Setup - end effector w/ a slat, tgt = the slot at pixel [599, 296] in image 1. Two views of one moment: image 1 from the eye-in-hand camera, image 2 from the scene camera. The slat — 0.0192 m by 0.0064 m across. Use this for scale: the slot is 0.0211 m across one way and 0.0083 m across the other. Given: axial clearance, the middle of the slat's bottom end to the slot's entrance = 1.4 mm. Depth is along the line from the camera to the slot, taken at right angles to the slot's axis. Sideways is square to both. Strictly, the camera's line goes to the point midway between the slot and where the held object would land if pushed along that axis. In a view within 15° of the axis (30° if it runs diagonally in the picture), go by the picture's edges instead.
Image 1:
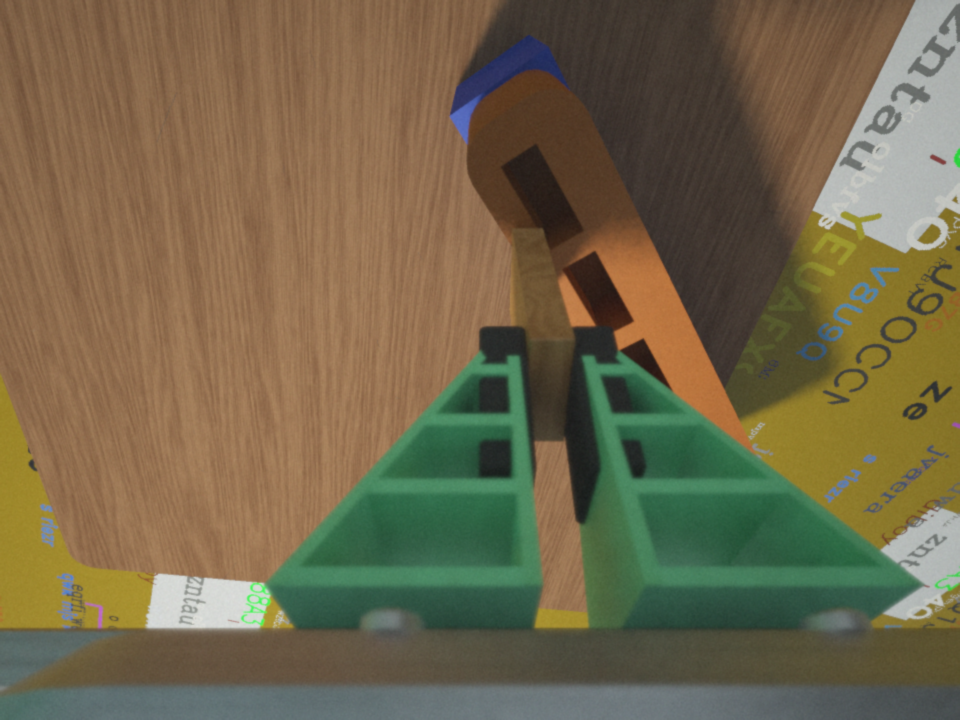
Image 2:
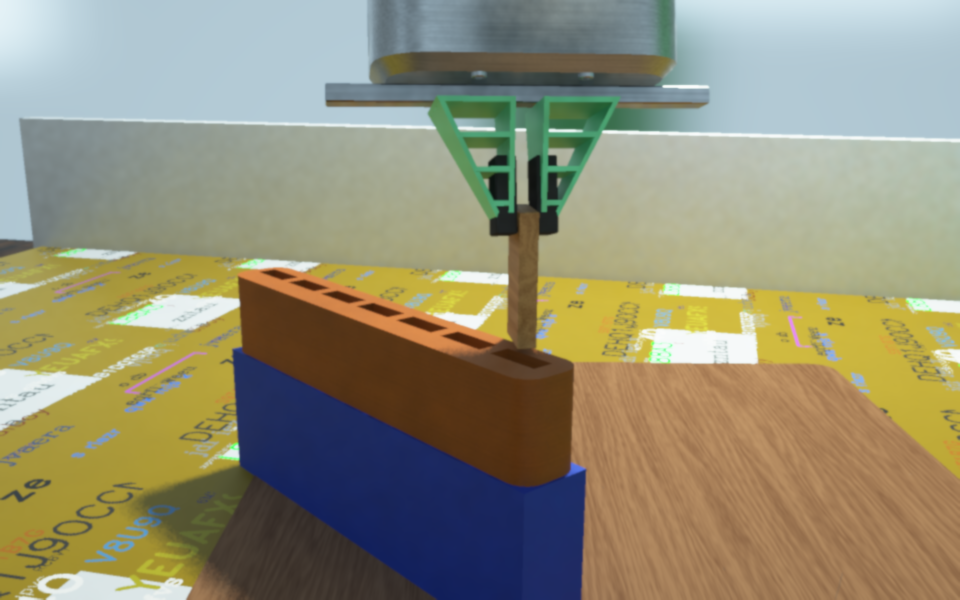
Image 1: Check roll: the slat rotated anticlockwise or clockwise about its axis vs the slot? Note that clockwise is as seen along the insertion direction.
clockwise
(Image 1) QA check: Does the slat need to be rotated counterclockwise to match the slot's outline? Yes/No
Yes
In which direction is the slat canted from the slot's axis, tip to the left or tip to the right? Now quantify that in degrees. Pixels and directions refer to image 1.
0°
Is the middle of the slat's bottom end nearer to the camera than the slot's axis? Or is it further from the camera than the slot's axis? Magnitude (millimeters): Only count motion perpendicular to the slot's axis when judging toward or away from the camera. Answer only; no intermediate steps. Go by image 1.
nearer, 12.6 mm
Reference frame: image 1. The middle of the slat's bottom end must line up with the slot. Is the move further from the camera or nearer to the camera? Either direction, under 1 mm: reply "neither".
further
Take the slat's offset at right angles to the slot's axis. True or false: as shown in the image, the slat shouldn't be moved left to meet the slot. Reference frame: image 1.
True
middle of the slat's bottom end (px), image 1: (525, 270)
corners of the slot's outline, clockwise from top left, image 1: (561, 269), (595, 250), (634, 321), (602, 337)
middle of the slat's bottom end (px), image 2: (521, 340)
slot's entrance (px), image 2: (468, 340)
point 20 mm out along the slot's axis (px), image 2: (468, 284)
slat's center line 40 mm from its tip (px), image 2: (523, 225)
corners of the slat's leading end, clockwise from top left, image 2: (507, 332), (524, 332), (536, 348), (517, 349)
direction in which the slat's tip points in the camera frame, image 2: [-0.01, 0.97, 0.25]
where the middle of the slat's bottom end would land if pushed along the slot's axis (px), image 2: (521, 344)
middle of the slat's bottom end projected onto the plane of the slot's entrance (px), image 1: (524, 267)
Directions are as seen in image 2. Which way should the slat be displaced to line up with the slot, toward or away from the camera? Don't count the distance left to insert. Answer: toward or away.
away
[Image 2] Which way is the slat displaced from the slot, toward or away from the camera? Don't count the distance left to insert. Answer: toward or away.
toward
